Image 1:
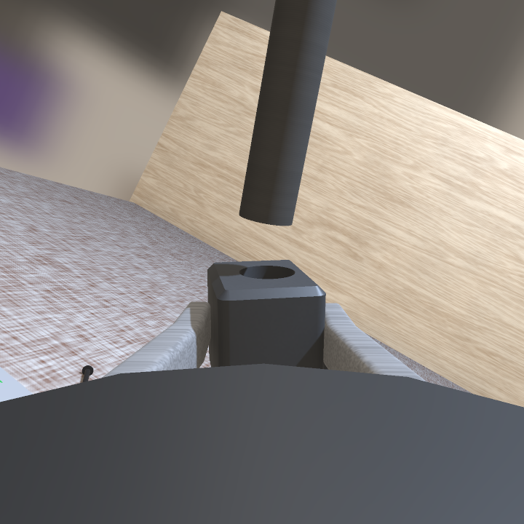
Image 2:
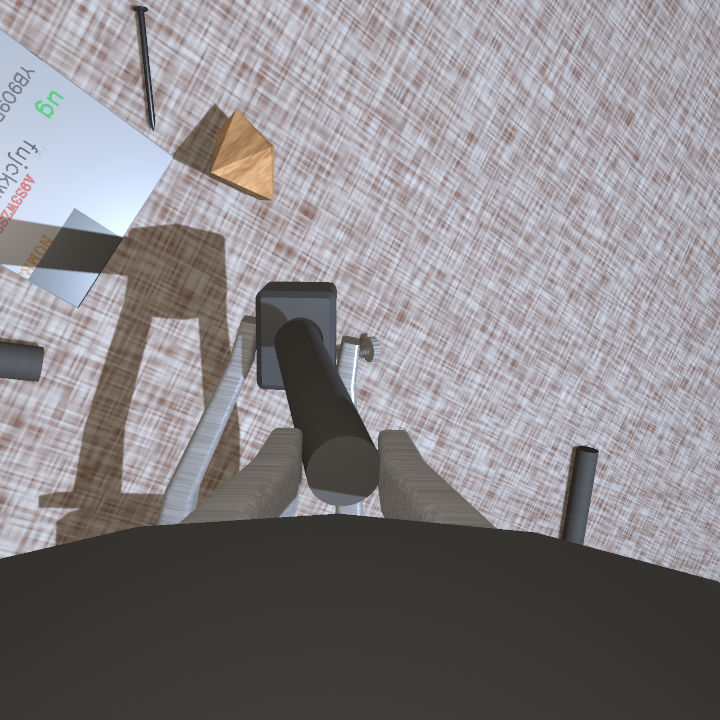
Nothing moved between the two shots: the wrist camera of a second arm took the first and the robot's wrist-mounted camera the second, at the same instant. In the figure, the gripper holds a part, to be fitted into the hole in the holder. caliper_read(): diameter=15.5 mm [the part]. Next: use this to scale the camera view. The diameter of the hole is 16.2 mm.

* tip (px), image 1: (265, 219)
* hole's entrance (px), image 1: (267, 271)
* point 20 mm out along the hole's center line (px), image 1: (267, 202)
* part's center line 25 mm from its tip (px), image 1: (282, 129)
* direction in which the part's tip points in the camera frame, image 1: [-0.18, 0.95, 0.25]
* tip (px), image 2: (297, 342)
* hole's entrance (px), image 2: (300, 339)
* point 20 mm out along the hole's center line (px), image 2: (296, 351)
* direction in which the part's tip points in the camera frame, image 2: [-0.19, -0.29, 0.94]
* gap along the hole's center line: 15.0 mm
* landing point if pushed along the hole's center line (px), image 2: (300, 334)
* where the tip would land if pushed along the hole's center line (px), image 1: (265, 270)

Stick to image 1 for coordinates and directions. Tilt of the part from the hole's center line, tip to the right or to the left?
left

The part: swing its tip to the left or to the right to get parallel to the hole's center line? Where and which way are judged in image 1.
right

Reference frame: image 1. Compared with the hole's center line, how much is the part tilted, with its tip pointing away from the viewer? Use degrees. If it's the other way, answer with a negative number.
2

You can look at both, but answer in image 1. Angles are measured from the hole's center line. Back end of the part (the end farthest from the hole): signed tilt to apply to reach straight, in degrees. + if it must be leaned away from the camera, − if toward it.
2°

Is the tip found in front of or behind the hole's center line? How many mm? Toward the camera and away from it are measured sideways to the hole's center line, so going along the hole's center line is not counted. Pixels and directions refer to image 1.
2.0 mm behind

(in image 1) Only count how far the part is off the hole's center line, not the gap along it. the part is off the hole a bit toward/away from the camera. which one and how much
away, 2.0 mm
